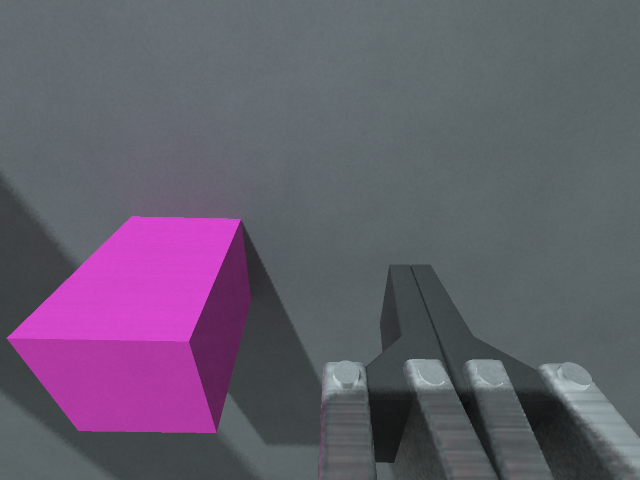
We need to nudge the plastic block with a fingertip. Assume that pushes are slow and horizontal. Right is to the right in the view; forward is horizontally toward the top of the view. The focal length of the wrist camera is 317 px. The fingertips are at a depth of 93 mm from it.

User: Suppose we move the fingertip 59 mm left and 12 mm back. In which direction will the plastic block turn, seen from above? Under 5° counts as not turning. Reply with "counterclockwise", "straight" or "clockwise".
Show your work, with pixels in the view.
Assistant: The push goes from [403, 296] to [211, 325].
In the view, it goes mostly left.
The center of mass is at [169, 312]. Projected to the push's height, it's at [180, 291].
The push's line passes below the center of mass.
Pushing left, below the center of mass, turns it clockwise.
Answer: clockwise
